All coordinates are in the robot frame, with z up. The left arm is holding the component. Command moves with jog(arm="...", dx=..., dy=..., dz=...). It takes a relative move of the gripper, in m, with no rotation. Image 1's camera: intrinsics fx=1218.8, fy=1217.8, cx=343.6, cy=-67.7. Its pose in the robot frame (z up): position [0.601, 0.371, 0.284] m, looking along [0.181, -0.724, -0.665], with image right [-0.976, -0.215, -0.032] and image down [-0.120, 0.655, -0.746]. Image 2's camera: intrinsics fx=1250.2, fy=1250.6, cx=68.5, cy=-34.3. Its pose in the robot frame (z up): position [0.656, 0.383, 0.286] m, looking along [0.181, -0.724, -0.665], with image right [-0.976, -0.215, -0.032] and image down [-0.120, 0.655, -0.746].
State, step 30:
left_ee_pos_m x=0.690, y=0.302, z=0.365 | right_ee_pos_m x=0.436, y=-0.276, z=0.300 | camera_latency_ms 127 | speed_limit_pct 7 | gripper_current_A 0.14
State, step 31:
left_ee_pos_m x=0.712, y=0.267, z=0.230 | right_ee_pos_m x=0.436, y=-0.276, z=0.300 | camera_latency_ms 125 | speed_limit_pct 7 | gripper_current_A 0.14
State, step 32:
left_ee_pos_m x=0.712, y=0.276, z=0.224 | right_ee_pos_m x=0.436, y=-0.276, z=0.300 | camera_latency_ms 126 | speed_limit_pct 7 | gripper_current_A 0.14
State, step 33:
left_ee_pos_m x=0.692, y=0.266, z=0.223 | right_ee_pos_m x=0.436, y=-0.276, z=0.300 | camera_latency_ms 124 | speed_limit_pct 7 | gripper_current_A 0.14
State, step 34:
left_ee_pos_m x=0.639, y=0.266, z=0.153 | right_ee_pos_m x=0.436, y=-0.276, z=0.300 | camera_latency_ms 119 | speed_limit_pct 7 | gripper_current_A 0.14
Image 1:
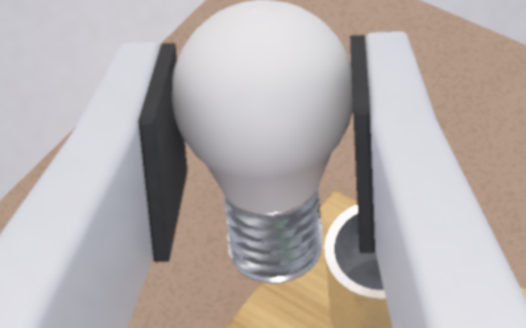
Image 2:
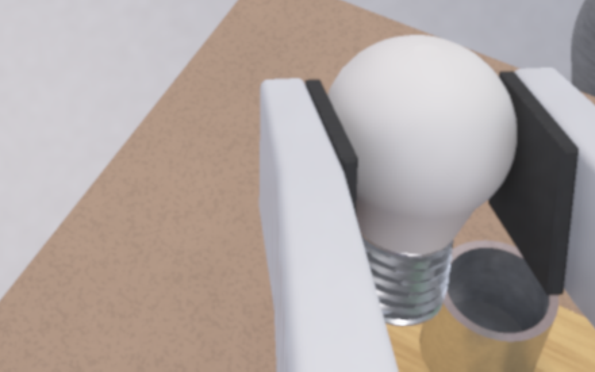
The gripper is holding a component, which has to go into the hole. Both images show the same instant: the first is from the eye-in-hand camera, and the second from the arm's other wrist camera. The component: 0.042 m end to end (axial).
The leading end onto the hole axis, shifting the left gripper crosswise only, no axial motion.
jog(arm="left", dx=-0.015, dy=-0.005, dz=0.000)

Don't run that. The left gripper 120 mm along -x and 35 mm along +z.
jog(arm="left", dx=-0.120, dy=0.000, dz=0.035)

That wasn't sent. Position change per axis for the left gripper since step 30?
x=-0.051, y=-0.036, z=-0.212
